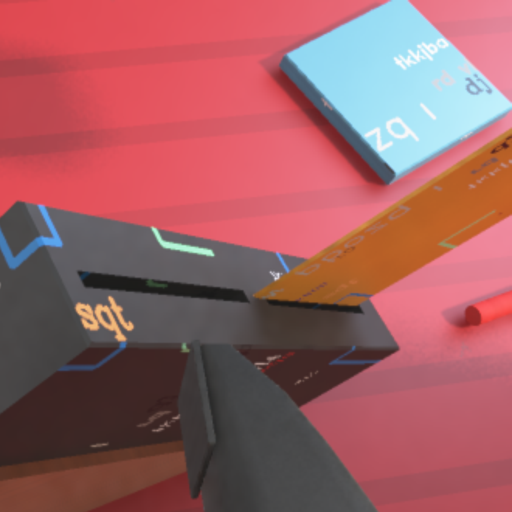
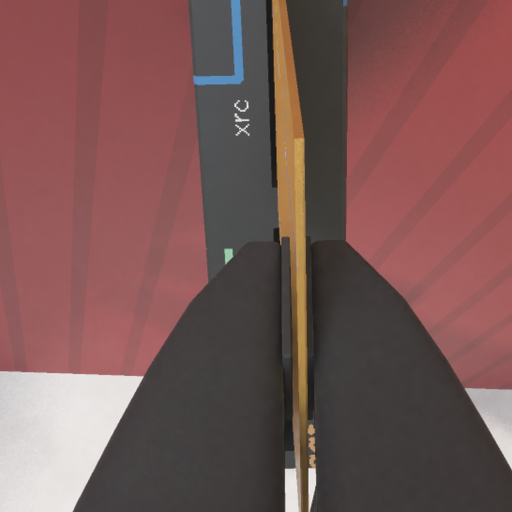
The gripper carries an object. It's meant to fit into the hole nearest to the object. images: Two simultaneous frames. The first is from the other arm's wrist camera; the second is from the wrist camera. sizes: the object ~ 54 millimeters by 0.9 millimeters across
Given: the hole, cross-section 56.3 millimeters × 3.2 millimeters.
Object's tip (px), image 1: [309, 301]
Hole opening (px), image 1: [318, 304]
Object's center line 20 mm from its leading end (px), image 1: [387, 253]
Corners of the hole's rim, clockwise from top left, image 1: [262, 292], [358, 303], [364, 314], [269, 304]
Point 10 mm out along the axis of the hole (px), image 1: [354, 280]
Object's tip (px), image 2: [276, 80]
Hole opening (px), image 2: [276, 42]
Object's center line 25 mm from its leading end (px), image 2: [282, 137]
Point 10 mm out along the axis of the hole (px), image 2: [275, 60]
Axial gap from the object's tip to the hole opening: 1 mm
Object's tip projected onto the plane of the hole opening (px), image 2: [277, 78]
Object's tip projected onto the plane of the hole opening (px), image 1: [306, 302]
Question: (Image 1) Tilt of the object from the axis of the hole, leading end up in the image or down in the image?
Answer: Up
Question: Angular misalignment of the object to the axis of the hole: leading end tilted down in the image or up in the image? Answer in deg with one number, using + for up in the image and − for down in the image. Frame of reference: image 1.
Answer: 2
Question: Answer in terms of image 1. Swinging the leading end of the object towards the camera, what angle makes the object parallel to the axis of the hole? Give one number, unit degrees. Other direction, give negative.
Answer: 2
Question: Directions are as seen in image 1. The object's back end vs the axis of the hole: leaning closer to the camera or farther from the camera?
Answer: Closer
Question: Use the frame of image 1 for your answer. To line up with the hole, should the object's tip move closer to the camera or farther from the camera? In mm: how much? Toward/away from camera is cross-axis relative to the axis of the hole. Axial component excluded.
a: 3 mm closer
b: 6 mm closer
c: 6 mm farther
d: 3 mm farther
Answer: c
